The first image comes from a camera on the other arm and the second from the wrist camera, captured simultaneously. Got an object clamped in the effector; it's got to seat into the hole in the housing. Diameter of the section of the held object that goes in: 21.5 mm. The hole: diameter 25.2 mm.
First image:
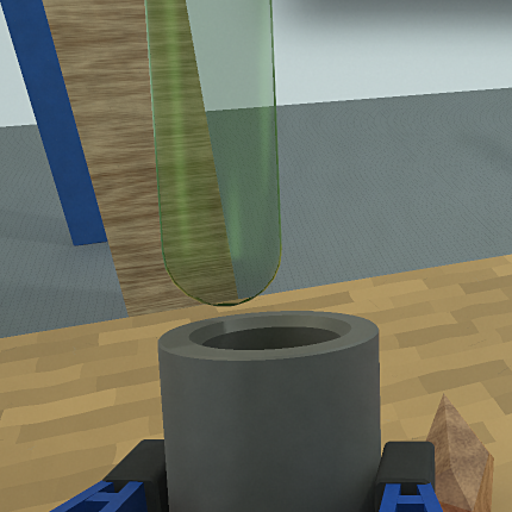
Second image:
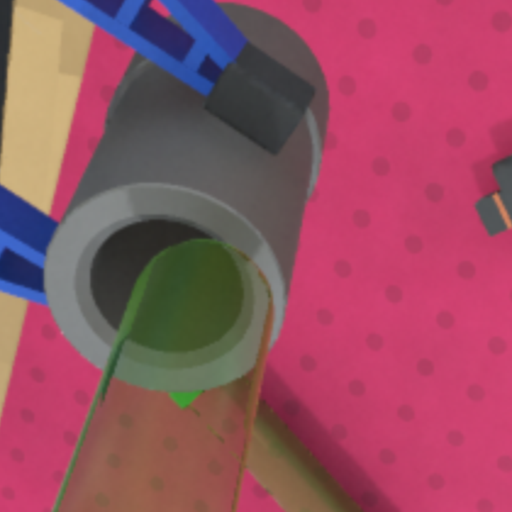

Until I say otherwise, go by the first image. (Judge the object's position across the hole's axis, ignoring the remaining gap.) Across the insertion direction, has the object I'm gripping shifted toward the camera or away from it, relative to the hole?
It has shifted away from the camera.
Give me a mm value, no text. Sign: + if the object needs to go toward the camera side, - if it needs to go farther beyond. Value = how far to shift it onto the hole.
7.1
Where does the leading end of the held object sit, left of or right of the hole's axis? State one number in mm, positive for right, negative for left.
-8.1
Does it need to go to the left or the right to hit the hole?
right
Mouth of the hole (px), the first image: (272, 330)
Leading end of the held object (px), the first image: (226, 304)
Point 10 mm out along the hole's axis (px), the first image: (270, 277)
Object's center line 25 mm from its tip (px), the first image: (219, 173)
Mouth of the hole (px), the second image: (164, 294)
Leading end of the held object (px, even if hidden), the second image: (213, 275)
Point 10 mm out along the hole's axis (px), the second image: (153, 327)
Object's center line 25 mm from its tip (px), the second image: (188, 363)
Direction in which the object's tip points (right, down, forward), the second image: [0.02, -0.58, 0.81]
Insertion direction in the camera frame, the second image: [0.02, -0.58, 0.81]
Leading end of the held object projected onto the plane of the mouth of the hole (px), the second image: (216, 262)
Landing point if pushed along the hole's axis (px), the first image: (227, 325)
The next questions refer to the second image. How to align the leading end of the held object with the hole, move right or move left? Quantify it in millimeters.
6.4 mm left
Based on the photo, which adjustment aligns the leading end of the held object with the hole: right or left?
Left
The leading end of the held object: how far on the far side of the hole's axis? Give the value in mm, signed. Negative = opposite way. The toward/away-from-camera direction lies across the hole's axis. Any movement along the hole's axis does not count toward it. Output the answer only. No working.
-8.7
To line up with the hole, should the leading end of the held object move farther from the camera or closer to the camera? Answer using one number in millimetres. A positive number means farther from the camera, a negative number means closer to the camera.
8.7
